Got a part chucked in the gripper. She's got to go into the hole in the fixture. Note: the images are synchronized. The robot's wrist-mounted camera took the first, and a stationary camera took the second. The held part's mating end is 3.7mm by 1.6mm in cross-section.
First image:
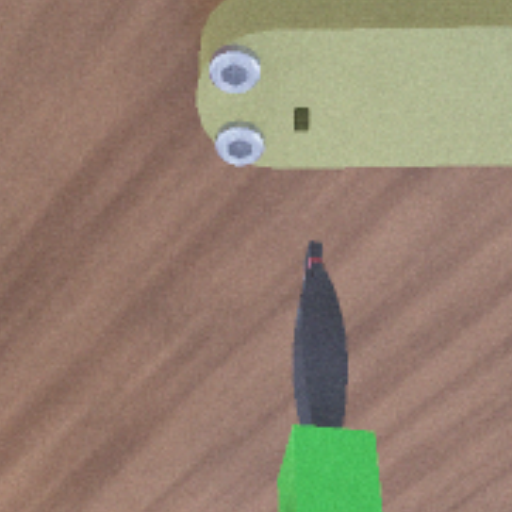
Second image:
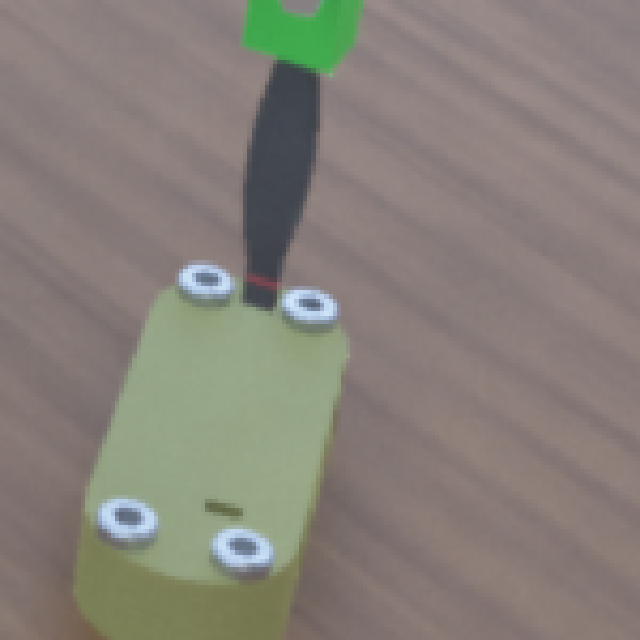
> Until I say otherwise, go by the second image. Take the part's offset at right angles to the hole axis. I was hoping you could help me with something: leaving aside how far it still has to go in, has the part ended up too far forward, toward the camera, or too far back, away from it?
back
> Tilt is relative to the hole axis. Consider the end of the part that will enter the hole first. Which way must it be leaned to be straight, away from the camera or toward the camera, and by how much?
Away from the camera, 2°
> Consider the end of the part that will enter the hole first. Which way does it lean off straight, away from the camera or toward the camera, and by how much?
Toward the camera, 2°
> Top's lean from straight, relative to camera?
2° away from the camera.
